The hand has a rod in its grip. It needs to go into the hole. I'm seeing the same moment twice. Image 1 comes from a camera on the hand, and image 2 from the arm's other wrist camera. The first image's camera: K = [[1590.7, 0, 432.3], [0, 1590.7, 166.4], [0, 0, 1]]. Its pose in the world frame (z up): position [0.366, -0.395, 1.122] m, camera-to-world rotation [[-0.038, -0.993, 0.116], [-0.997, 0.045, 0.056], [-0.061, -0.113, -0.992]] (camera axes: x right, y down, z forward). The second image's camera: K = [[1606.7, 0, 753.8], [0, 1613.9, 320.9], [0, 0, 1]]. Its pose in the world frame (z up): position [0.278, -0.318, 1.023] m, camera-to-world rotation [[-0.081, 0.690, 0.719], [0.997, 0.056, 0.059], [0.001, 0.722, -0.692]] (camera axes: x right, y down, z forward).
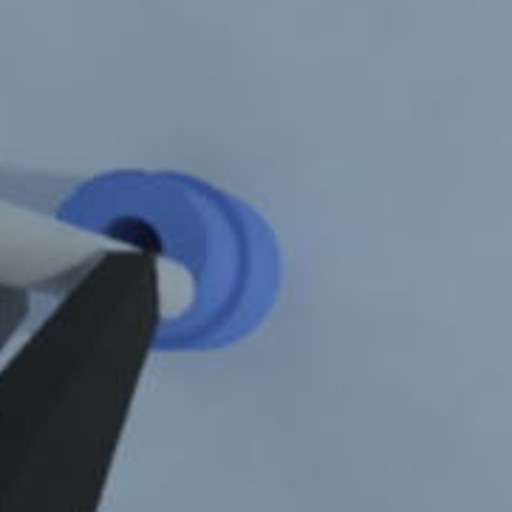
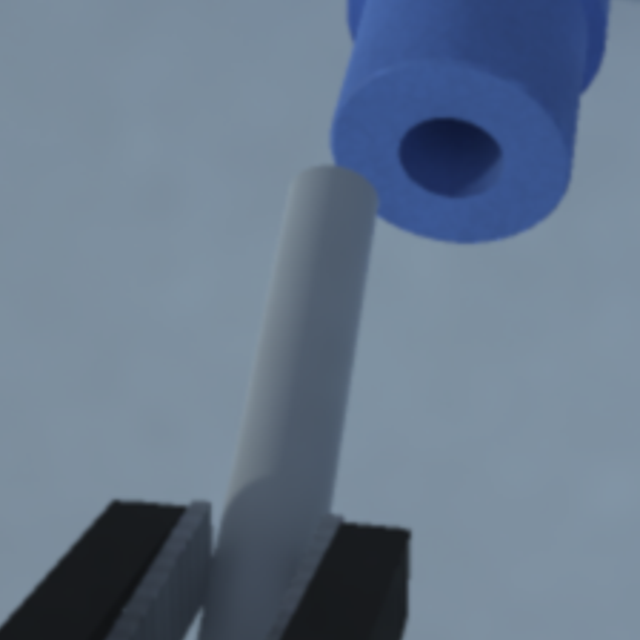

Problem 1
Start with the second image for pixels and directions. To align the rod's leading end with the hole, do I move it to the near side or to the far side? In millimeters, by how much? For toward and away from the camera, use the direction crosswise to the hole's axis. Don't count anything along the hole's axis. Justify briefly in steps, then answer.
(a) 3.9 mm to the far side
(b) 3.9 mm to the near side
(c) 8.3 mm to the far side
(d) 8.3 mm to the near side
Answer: The second image: tip at [333, 197], hole at [451, 158]
The first image: tip at [165, 289], hole at [126, 251]
Let g be the gap along the axis, d the offset away from the second image's camera, and s the offset to the right in the second image
s ≈ -9.5 mm
In the second image it looks 5.5 mm out along the axis: 0.66 g + 0.75 d + 0.03 s = 5.5
In the first image it looks 3.6 mm across the axis (down is positive): -1.0 d + 0.03 s = 3.6
Solving: g = 13.2 mm, d = -3.9 mm
=> a
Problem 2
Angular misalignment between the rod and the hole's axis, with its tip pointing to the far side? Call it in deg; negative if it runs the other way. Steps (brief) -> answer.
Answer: If it were straight, the rod would be seen about 44° from end-on
It's seen about 45° from end-on
Its rear end leans 45 - 44 = 1° to the far side, so its tip points to the near side
=> -1
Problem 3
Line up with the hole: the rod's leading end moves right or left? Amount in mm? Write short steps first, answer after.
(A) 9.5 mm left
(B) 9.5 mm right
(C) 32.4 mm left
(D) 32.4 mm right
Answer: Tip at [333, 197], hole at [451, 158]
Gap along the axis ≈ 13.1 mm
Pushed straight in, it lands at [358, 103]
Its miss has a component of 102.6 px left
Scale that way ≈ 10.78 px/mm
Offset = 102.6 / 10.78 = 9.5 mm
=> B
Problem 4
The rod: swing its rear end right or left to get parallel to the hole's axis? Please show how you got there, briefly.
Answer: Tip at [333, 197]
30 mm back along its center line: [283, 475]
If it were straight, that would be at [262, 464]
The difference has a component of 23.5 px right
At about 13.69 px/mm, that's 23.5 / 13.69 = 1.7 mm
Its rear end leans asin(1.7 / 30) = 3° that way, so its tip points left
=> left
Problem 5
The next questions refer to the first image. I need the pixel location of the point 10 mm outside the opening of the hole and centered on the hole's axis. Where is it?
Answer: [107, 247]
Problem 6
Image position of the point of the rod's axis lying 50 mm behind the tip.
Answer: [26, 250]
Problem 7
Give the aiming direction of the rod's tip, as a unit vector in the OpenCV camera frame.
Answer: [0.11, 0.15, 0.98]
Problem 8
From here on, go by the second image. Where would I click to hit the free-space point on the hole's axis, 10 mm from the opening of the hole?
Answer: [437, 229]
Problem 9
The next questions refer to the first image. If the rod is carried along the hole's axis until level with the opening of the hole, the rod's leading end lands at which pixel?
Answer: [186, 293]
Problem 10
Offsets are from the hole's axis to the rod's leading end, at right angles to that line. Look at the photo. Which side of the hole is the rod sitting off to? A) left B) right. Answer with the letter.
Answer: B
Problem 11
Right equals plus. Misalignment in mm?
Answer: 8.5 mm
